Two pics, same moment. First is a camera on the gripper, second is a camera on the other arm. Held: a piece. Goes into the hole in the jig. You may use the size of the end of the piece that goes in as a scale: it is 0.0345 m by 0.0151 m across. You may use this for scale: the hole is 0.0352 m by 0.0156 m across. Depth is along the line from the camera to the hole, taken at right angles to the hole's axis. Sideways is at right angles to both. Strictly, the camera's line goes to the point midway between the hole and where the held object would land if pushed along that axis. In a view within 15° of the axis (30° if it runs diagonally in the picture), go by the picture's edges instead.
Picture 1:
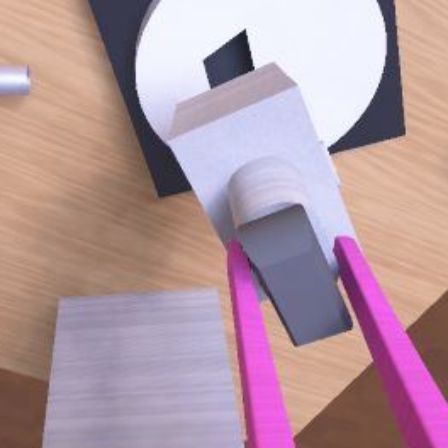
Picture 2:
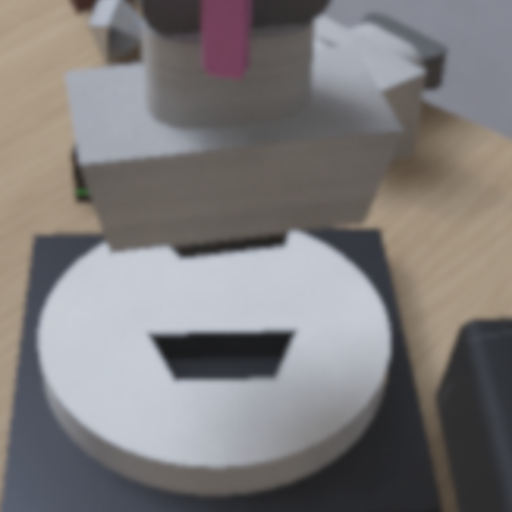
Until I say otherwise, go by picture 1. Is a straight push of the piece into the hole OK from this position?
No. Twist the piece 9° clockwise, as seen from its rear end. Then guide it straight in.
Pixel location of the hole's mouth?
(233, 83)
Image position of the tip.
(251, 139)
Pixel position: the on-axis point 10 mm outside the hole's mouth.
(237, 97)
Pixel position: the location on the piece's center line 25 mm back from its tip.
(268, 190)
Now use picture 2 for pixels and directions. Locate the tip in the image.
(225, 231)
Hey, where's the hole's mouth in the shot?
(223, 355)
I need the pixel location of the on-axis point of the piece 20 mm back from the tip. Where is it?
(226, 151)
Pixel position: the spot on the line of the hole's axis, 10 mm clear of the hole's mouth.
(224, 324)
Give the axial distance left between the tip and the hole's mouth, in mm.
36.7
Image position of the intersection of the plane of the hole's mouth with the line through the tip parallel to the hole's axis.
(223, 354)
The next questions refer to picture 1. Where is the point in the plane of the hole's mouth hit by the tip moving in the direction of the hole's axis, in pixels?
(233, 82)
